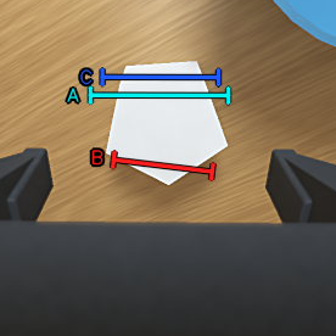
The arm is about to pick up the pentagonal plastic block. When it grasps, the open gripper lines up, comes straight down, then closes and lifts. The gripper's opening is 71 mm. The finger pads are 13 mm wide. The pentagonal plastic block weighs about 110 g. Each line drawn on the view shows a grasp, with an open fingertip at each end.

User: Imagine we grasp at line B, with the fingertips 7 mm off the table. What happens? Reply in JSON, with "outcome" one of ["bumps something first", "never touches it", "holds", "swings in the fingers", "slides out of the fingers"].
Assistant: {"outcome": "slides out of the fingers"}
